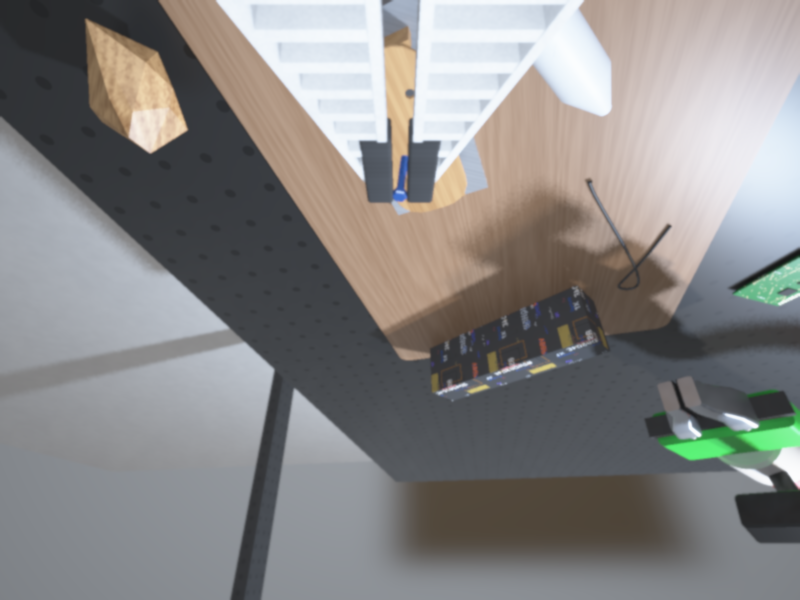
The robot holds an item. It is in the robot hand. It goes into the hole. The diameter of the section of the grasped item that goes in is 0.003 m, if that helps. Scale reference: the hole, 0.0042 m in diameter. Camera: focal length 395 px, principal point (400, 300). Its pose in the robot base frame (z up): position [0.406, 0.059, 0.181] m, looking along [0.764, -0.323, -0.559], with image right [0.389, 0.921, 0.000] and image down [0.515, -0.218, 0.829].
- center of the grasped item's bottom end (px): (404, 157)
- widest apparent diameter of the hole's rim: 10 px
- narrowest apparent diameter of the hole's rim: 10 px
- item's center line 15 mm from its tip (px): (401, 184)
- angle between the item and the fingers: 73 deg
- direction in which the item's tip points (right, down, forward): [0.09, -0.83, 0.55]
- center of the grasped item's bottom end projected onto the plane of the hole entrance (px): (404, 110)
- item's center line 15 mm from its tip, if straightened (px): (404, 184)
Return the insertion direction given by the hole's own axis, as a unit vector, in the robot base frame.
[0.00, 0.00, -1.00]
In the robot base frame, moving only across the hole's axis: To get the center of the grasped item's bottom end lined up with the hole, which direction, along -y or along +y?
+y
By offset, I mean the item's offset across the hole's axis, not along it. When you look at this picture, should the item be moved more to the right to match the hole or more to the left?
right
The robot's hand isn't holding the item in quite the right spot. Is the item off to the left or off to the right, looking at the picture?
It's off to the left.
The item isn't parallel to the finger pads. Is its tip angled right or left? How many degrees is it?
5 deg right
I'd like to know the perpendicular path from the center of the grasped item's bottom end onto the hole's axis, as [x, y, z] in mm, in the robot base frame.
[-5.7, 4.9, 0.0]
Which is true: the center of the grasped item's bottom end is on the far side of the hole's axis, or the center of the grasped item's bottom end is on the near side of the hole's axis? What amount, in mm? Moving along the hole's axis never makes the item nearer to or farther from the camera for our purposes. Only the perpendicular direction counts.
7.1 mm to the far side
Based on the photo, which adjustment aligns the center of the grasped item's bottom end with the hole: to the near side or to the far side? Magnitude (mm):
7.1 mm to the near side
